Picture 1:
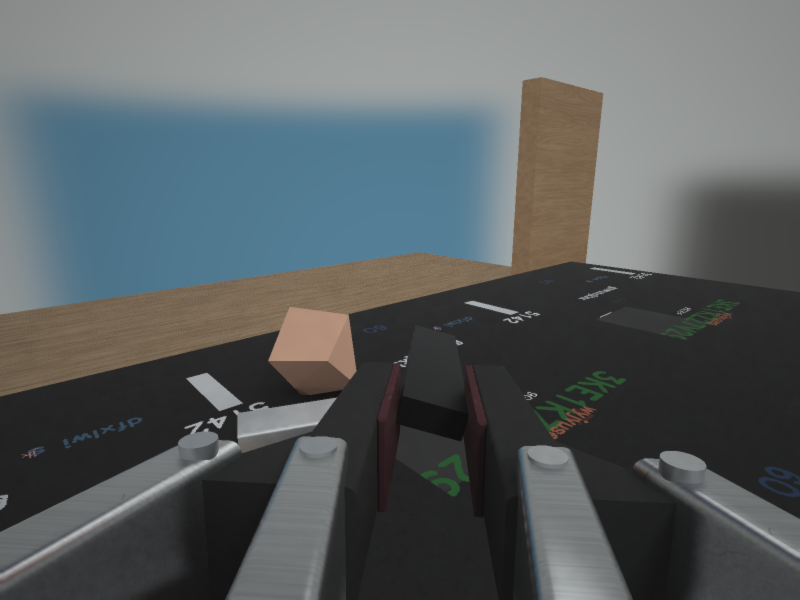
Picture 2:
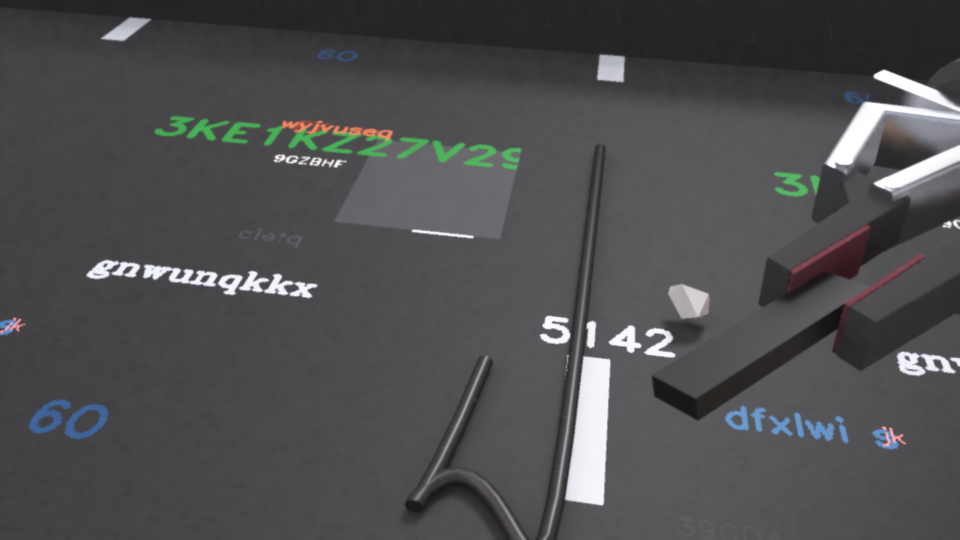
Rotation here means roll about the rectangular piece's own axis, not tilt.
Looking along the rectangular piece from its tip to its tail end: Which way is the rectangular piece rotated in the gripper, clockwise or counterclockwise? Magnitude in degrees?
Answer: Counterclockwise, 14.3°

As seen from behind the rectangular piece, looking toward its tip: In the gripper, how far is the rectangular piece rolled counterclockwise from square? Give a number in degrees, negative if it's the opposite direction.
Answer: -14.3

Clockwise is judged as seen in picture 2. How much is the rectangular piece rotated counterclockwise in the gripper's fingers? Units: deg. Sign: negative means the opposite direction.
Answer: 14.3

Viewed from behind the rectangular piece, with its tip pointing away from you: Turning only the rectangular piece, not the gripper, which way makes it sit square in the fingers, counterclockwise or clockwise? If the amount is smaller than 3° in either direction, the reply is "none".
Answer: Counterclockwise
